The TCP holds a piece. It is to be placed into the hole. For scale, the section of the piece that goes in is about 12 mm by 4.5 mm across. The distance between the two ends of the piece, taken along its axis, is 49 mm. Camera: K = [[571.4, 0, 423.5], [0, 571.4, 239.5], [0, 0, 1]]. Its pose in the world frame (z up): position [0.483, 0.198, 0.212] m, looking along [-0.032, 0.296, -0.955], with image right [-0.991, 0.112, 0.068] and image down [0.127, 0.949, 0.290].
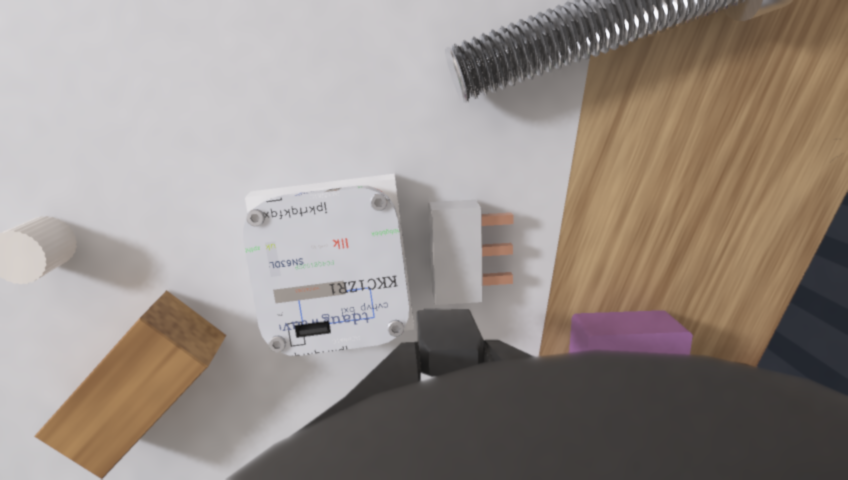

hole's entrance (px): (312, 329)
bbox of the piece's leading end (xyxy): [423, 307, 458, 321]
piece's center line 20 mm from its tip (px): (445, 331)
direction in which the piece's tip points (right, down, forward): [-0.04, -0.13, 0.99]
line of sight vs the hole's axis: 20°
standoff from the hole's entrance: 2.3 mm
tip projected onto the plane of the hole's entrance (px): (440, 312)
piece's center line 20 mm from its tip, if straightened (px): (446, 333)
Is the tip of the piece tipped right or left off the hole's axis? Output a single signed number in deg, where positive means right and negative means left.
1
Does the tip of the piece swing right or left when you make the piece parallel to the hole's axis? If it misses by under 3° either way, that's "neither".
neither
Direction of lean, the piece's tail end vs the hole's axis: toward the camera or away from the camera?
toward
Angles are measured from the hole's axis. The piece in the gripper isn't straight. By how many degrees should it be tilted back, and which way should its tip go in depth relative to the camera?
2°, tip toward the camera
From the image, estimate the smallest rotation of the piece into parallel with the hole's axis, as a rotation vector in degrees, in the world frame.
[-2, -1, 0]
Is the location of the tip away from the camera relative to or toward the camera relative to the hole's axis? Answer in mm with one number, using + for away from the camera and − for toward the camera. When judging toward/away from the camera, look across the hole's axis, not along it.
-9.9
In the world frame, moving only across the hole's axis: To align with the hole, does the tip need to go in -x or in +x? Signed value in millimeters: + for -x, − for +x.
-44.6
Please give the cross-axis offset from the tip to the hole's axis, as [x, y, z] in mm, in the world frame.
[44.6, 0.0, 0.0]
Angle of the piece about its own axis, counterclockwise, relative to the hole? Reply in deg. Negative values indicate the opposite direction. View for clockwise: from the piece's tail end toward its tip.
-6
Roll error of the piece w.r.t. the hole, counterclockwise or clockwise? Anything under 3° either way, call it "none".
clockwise
